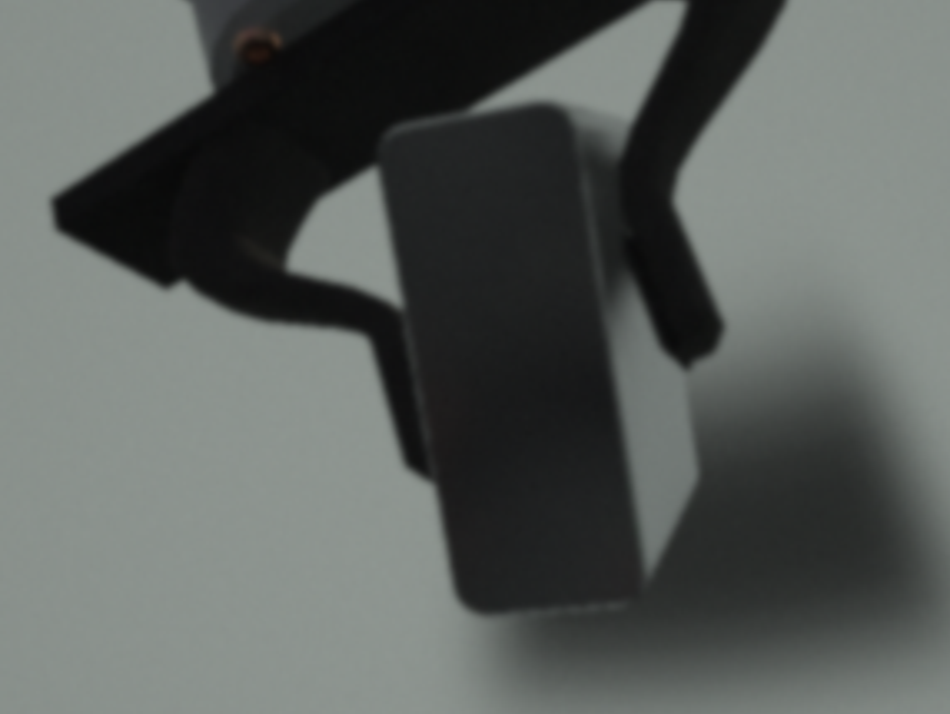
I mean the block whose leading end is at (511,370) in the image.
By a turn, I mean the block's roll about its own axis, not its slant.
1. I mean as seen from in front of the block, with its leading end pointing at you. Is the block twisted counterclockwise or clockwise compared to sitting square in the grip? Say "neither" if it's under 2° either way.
Clockwise
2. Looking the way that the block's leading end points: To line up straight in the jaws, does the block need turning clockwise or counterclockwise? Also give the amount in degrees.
18.9° clockwise
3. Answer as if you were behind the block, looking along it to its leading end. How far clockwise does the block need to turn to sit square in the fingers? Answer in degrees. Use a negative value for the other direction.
+18.9
